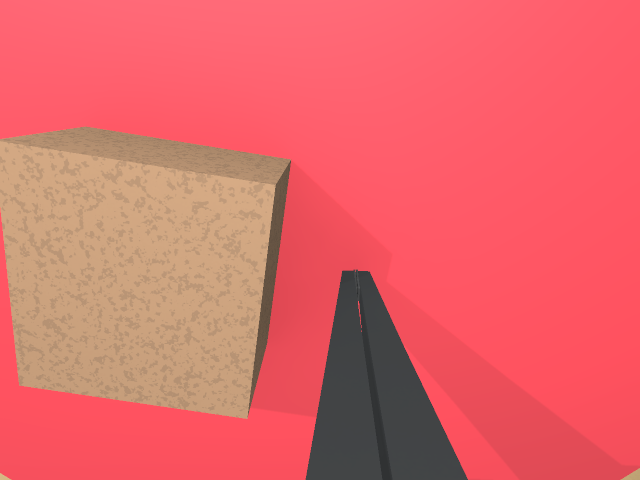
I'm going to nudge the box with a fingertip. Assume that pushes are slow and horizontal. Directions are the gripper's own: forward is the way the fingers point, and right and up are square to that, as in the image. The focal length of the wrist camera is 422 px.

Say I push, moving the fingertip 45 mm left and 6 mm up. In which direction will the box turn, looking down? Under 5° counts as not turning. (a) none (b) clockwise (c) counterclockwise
a

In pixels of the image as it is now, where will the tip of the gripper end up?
(236, 257)
